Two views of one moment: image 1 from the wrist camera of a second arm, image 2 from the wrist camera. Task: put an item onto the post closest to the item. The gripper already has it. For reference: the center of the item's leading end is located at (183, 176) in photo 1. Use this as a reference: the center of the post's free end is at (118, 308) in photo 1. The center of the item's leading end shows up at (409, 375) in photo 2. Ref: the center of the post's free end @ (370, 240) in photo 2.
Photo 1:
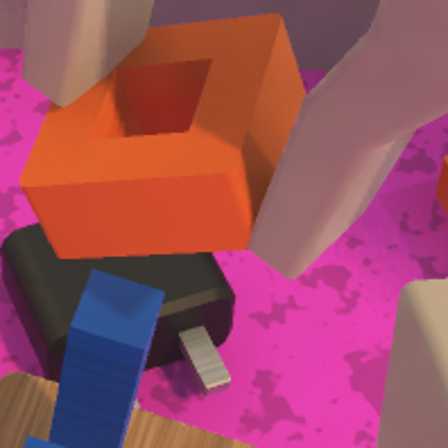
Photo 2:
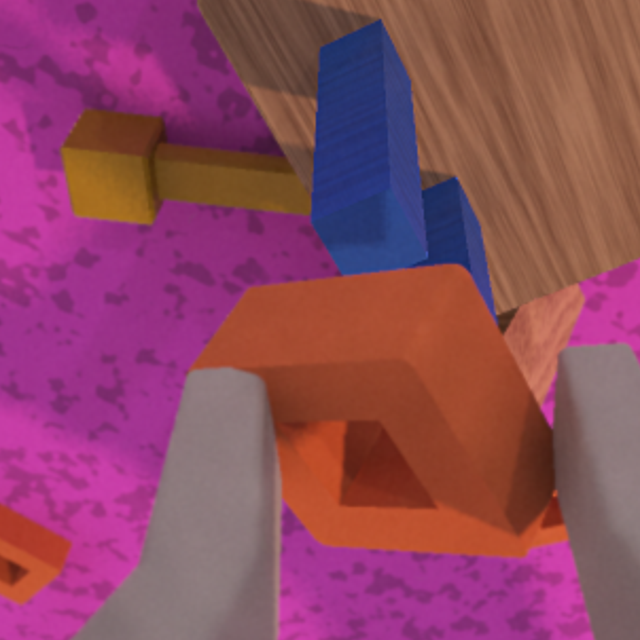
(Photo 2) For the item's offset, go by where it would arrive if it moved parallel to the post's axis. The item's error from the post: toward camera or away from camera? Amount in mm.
Toward camera, 1.9 mm.
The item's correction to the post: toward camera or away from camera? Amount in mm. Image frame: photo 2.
Away from camera, 1.9 mm.
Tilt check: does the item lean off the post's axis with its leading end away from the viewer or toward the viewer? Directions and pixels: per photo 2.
toward
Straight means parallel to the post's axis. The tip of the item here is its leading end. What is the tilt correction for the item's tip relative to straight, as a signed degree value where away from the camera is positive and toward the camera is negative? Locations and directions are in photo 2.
+12°
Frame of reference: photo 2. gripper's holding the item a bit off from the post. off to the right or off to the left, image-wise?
to the right
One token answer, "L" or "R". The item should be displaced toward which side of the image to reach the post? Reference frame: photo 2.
L
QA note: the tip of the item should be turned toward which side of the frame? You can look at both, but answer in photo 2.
Left
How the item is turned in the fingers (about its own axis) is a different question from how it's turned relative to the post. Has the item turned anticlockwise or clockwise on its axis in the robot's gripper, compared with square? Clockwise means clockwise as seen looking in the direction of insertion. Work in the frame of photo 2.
anticlockwise
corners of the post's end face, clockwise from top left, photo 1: (92, 268), (165, 291), (144, 350), (70, 326)
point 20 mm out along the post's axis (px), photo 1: (138, 222)
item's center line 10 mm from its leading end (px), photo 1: (159, 118)
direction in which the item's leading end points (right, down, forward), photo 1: [0.33, 0.59, 0.73]
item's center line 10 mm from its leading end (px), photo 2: (370, 443)
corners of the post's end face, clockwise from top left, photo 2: (310, 222), (390, 187), (428, 258), (351, 290)
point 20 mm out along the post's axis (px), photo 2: (372, 329)
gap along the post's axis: 31.5 mm
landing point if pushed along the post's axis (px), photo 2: (399, 227)
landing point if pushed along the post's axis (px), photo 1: (146, 316)
